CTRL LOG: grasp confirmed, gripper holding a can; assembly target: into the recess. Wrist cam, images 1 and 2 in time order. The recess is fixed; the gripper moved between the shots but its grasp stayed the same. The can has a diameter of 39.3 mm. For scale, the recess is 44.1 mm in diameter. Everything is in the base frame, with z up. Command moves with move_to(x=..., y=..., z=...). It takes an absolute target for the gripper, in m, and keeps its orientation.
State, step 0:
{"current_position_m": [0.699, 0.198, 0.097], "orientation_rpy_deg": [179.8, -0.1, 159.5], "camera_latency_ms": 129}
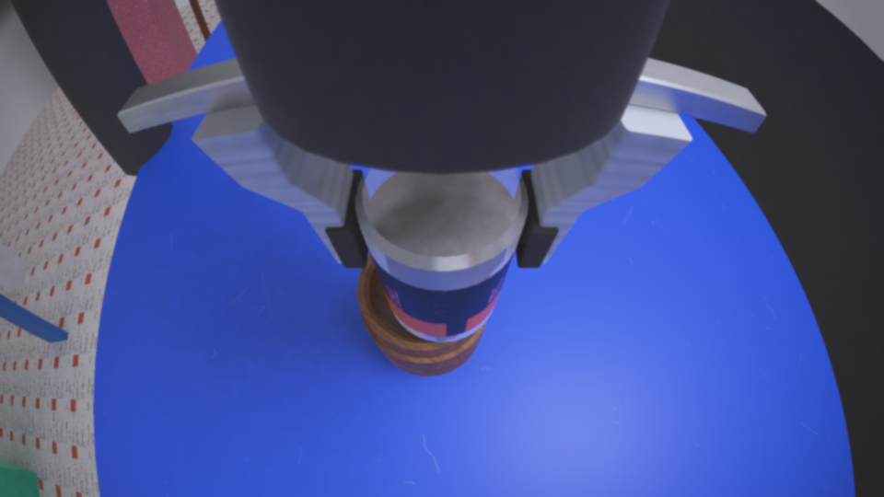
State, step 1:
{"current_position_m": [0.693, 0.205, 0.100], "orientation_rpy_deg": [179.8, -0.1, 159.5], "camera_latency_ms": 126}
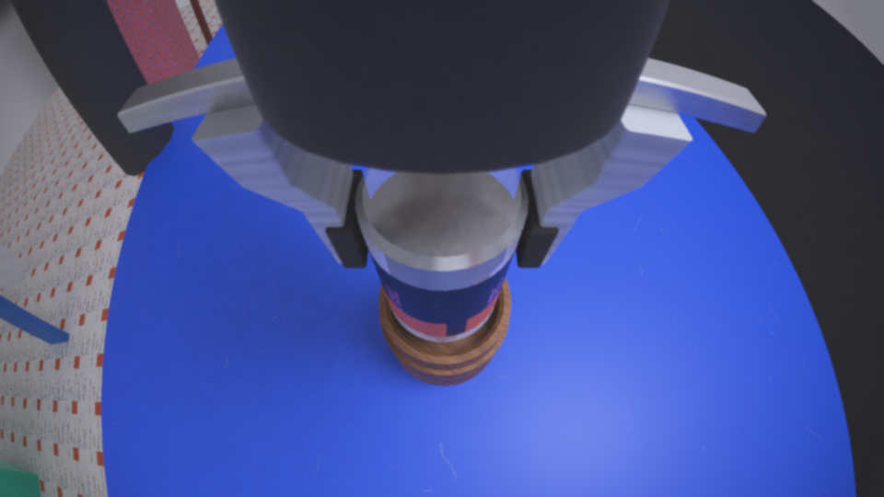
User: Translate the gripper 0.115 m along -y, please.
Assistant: move_to(x=0.693, y=0.090, z=0.100)

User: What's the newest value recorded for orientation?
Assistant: [179.8, -0.1, 159.5]

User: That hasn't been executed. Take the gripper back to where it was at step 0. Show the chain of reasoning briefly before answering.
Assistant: Now at [0.693, 0.205, 0.100]
Move by [0.006, -0.007, -0.003]
x: 0.693 + 0.006 = 0.699
y: 0.205 - 0.007 = 0.198
z: 0.100 - 0.003 = 0.097
Final answer: move_to(x=0.699, y=0.198, z=0.097)
